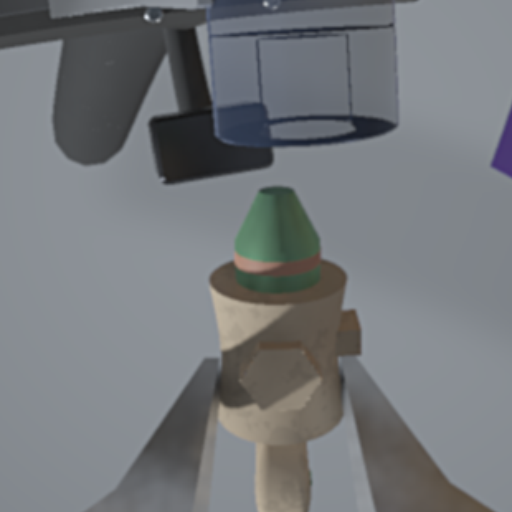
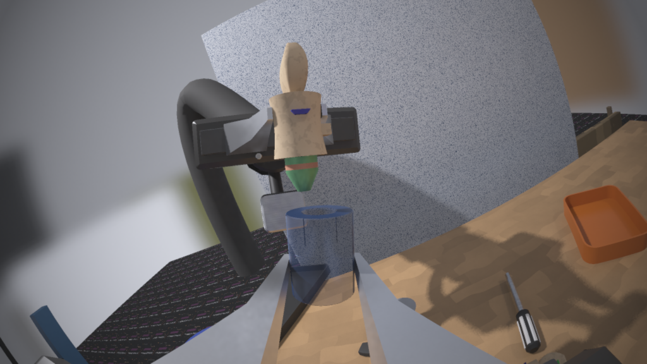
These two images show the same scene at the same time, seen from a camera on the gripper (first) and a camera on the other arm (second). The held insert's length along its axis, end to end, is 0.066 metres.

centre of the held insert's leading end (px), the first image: (276, 190)
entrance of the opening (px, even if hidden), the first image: (307, 129)
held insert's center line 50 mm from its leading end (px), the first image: (281, 445)
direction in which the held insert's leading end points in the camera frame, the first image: [-0.01, -0.98, -0.22]
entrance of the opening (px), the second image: (319, 211)
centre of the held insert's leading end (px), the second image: (304, 190)
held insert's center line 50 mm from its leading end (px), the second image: (293, 79)
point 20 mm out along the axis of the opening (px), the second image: (316, 165)
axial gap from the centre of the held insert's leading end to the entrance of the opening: 9 mm
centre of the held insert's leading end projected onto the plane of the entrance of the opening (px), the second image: (305, 211)
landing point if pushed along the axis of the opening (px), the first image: (272, 134)

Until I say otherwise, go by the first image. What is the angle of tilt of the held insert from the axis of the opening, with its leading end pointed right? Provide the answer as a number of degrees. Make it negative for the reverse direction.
3

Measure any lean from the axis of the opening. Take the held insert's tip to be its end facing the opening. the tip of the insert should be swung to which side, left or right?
left

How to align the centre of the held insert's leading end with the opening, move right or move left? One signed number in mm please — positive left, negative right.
-6

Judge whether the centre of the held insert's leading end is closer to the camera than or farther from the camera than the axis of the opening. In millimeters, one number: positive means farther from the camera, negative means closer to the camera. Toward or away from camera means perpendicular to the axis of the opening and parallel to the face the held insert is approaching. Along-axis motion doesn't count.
-3

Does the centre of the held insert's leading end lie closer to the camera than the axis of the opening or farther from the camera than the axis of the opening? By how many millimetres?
closer, 3 mm
